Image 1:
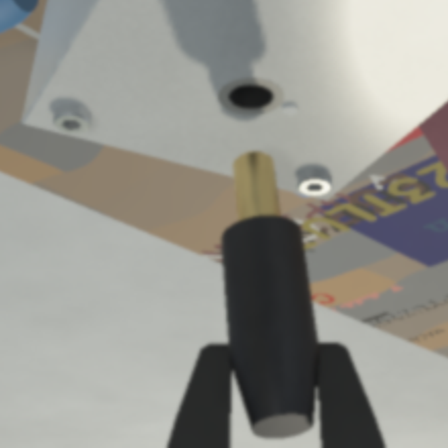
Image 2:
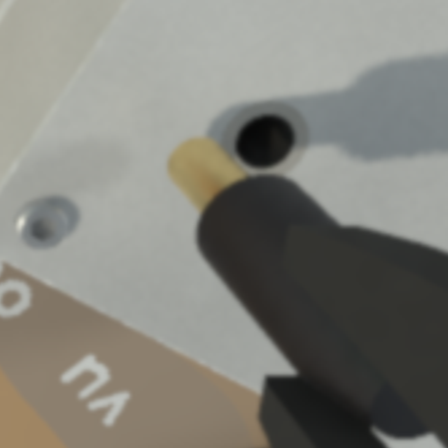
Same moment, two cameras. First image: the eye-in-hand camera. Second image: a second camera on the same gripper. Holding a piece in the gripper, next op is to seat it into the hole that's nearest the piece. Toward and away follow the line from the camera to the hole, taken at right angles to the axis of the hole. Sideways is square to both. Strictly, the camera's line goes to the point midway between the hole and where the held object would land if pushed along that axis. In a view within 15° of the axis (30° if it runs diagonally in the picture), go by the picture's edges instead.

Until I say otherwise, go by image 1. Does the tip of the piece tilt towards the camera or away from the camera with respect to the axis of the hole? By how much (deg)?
4° away
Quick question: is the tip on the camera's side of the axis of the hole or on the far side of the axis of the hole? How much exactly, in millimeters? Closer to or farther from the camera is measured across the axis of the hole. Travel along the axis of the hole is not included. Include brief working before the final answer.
Image 1: tip at (252, 158), hole at (251, 96)
Image 2: tip at (191, 158), hole at (264, 141)
Let g be the gap along the axis, d the offset away from image 1's camera, and s the offset to the right in image 1
s ≈ 0.2 mm
In image 1 it looks 8.0 mm out along the axis: 0.84 g + 0.55 d = 8.0
In image 2 it looks -3.4 mm out along the axis: 0.58 g - 0.64 d + 0.5 s = -3.4
Solving: g = 3.7 mm, d = 8.8 mm
=> 8.8 mm to the far side
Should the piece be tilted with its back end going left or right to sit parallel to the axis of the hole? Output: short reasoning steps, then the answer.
Tip at (252, 158)
30 mm back along its center line: (280, 405)
If it were straight, that would be at (253, 414)
The difference has a component of 26.4 px right
At about 9.41 px/mm, that's 26.4 / 9.41 = 2.8 mm
Its back end leans asin(2.8 / 30) = 5° that way, so its tip points left
=> left
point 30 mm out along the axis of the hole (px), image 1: (251, 346)
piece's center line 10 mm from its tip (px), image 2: (247, 218)
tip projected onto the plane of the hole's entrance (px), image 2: (174, 141)
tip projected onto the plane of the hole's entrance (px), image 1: (252, 133)
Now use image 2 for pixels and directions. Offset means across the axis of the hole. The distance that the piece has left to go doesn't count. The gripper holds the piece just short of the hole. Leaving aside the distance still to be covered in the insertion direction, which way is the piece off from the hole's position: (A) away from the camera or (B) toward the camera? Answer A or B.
B
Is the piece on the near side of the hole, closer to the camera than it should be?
Yes
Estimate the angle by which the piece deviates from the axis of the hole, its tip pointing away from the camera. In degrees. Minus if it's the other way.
-7
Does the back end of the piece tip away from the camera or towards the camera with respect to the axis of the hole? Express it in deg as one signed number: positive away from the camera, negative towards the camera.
7
